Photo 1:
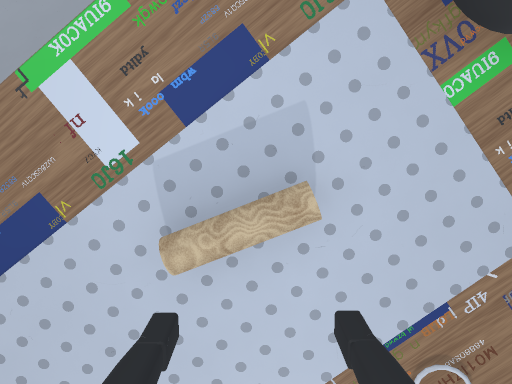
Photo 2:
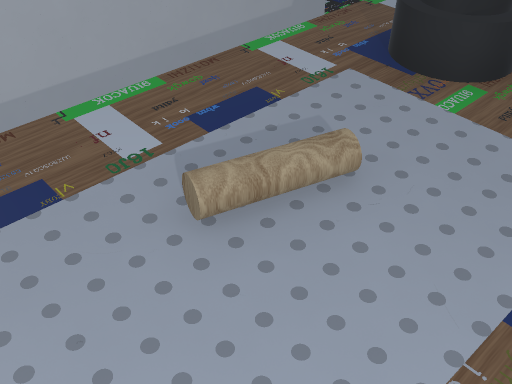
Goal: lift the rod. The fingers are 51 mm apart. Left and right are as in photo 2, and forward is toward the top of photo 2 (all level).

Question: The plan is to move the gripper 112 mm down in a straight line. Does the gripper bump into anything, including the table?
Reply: Yes
